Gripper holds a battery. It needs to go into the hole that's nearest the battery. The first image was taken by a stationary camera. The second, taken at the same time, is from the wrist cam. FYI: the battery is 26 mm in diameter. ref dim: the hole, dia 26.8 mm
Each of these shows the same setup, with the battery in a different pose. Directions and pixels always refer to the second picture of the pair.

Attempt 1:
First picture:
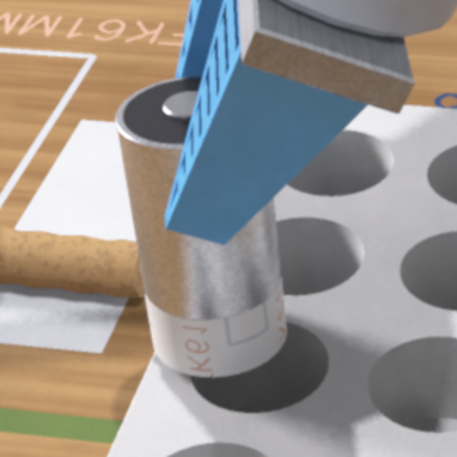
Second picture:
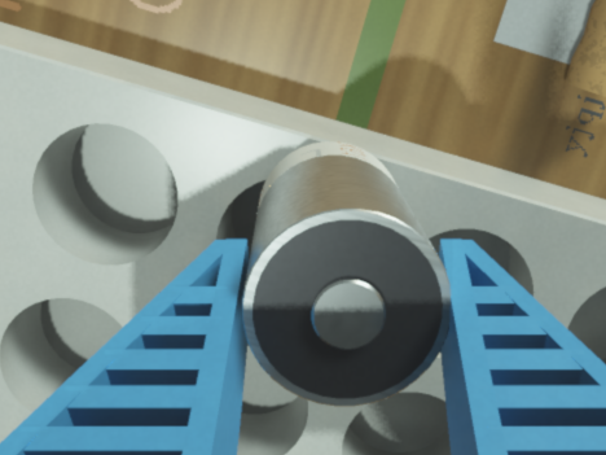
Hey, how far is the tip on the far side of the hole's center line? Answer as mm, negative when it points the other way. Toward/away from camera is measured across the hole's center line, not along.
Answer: -8.3
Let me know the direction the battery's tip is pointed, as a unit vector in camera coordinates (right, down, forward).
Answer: [-0.06, -0.26, 0.96]

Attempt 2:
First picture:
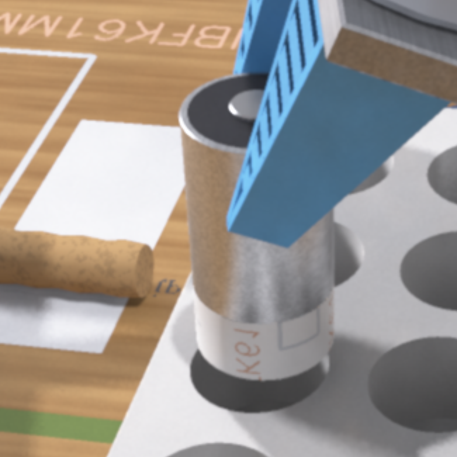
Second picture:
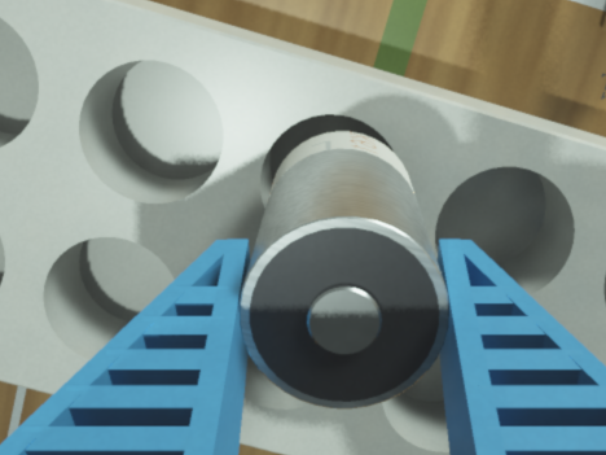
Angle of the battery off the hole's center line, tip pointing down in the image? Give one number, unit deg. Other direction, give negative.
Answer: -3.1
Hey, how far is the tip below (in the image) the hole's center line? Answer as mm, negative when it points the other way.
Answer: +1.8
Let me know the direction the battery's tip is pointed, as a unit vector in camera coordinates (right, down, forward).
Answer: [0.00, -0.31, 0.95]
